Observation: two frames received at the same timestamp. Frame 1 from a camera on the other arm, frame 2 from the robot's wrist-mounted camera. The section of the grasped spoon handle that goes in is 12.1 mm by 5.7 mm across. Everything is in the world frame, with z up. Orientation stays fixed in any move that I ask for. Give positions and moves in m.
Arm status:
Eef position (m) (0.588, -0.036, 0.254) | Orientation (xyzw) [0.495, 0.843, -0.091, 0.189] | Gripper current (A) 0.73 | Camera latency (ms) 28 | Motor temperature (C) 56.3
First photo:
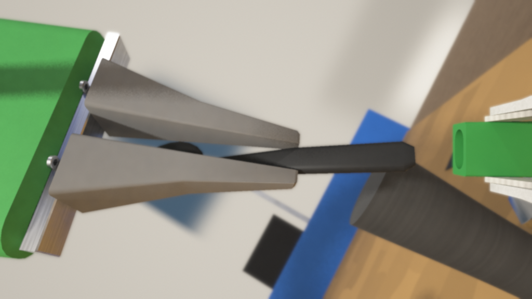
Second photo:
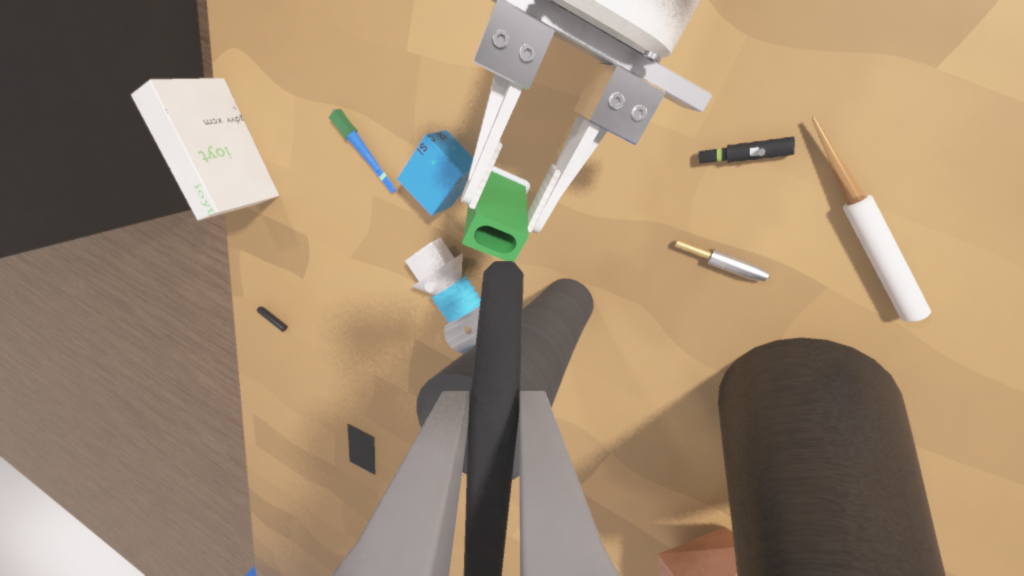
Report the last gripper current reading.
0.73 A
